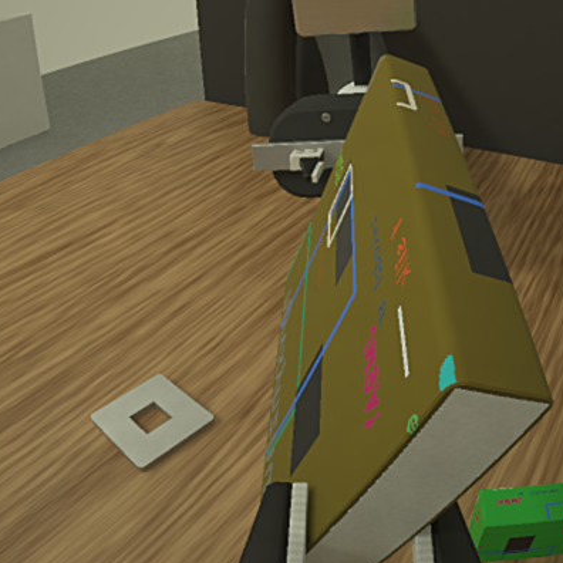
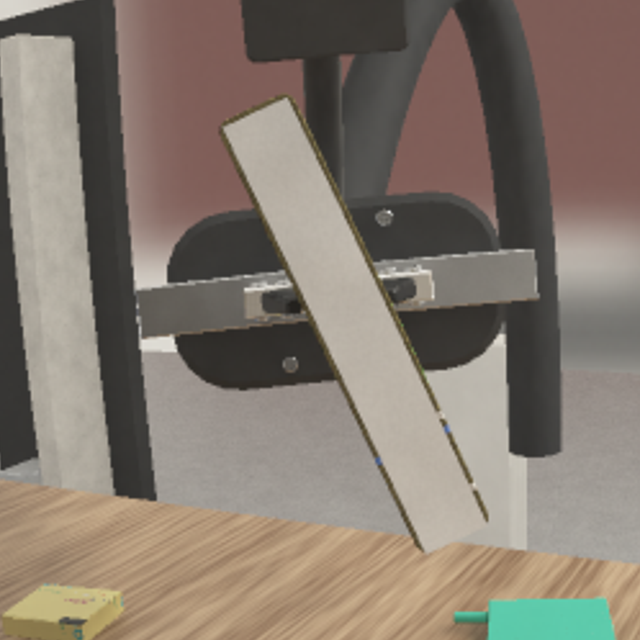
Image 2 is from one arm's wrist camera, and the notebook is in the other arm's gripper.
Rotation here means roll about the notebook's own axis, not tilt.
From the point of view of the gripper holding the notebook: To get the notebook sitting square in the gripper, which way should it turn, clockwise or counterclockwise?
counterclockwise

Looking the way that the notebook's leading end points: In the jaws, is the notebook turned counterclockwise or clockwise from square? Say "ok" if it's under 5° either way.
clockwise
